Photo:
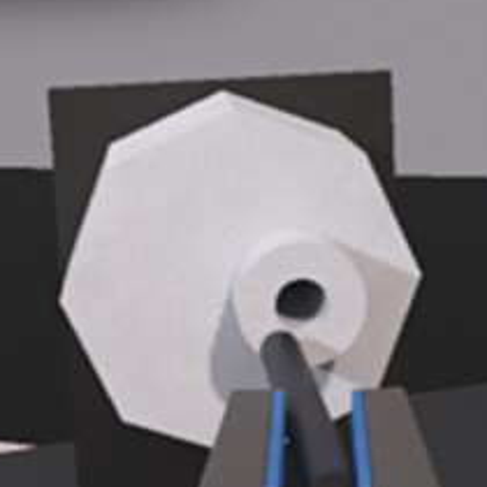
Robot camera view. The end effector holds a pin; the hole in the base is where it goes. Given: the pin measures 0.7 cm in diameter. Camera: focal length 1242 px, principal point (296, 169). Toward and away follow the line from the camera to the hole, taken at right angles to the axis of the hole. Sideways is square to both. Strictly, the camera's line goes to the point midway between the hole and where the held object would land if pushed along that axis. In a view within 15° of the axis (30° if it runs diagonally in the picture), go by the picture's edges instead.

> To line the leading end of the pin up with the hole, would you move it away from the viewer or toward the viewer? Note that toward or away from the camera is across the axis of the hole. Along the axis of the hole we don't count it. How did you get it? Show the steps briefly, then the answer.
Tip at (280, 350), hole at (301, 305)
Gap along the axis ≈ 3.1 mm
Pushed straight in, it lands at (278, 344)
Its miss has a component of 27.6 px away from the viewer
Scale that way ≈ 5.58 px/mm
Offset = 27.6 / 5.58 = 4.9 mm
=> Toward
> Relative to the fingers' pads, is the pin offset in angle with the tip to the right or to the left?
Left
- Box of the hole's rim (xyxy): [274, 278, 328, 331]
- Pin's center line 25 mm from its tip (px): (298, 399)
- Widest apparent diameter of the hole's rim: 55 px
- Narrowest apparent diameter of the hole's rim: 52 px
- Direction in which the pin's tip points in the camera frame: [-0.12, -0.16, 0.98]
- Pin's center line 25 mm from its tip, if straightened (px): (298, 399)
